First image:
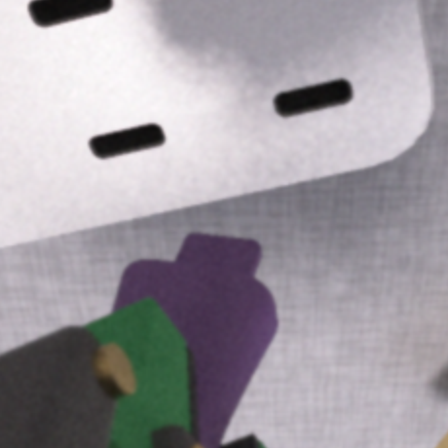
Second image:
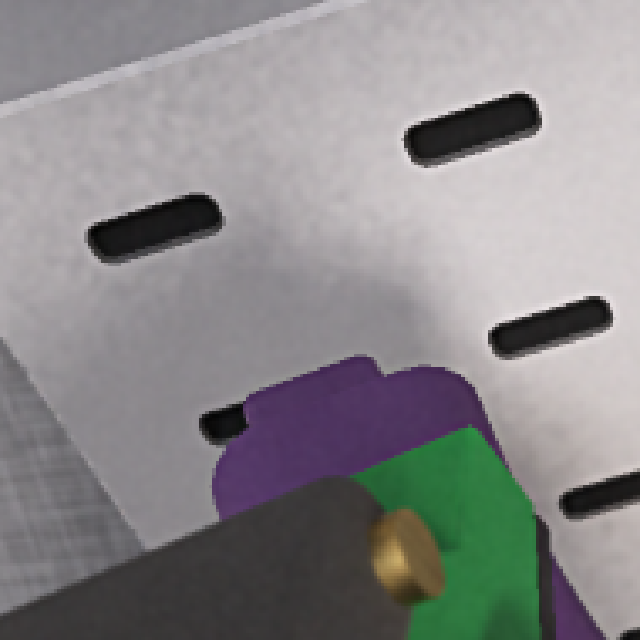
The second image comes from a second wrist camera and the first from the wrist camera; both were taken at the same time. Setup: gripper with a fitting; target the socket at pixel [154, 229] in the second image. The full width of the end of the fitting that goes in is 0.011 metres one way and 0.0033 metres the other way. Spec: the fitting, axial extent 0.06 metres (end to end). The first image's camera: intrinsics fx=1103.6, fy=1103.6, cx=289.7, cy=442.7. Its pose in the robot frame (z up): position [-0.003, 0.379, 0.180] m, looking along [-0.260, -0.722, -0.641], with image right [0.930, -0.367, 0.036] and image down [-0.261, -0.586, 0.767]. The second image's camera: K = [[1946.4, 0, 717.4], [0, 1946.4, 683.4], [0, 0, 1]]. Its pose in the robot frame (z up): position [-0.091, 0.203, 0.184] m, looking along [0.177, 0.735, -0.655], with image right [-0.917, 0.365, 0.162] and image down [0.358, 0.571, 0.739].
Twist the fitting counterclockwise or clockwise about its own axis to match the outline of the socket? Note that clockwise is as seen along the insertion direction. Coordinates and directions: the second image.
counterclockwise
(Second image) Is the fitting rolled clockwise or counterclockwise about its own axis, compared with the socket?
clockwise
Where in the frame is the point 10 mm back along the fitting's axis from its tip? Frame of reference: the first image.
(202, 296)
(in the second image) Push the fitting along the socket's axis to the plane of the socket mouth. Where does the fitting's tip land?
(302, 178)
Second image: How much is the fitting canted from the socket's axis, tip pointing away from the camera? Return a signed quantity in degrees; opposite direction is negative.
+7
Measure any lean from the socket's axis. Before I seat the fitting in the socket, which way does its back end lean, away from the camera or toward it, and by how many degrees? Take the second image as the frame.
Toward the camera, by 7 degrees.
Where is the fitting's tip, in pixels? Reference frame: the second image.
(310, 389)
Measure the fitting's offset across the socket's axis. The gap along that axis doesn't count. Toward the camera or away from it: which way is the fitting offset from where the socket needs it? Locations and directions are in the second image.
Toward
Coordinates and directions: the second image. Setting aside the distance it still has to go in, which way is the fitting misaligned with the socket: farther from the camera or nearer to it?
Nearer
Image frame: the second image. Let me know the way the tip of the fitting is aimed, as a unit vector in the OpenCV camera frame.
[-0.44, -0.63, 0.65]
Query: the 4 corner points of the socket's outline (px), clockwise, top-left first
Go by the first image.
(274, 96), (347, 79), (352, 100), (279, 116)
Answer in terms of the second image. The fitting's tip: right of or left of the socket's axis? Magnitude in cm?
1.3 cm right
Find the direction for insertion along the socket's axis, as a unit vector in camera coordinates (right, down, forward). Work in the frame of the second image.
[-0.16, -0.74, 0.65]
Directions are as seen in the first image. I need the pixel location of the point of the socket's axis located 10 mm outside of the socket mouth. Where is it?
(316, 137)
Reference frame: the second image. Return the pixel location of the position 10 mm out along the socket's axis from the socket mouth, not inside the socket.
(151, 298)
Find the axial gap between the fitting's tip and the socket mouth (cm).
2.9
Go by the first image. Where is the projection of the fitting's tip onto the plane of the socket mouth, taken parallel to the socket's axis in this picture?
(224, 121)
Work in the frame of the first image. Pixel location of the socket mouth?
(313, 98)
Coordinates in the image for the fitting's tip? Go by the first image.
(224, 244)
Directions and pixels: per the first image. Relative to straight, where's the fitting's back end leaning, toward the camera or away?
It's leaning away from the camera.
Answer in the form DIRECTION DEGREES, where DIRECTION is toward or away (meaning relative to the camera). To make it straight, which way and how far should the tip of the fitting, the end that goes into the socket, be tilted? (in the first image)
away 4
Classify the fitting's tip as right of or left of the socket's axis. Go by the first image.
left
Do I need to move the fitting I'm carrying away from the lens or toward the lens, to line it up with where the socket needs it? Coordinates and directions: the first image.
I need to move it toward the lens.
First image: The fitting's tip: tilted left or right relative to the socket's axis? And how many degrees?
17 degrees right
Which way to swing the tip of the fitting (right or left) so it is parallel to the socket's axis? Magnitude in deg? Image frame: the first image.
17 degrees left
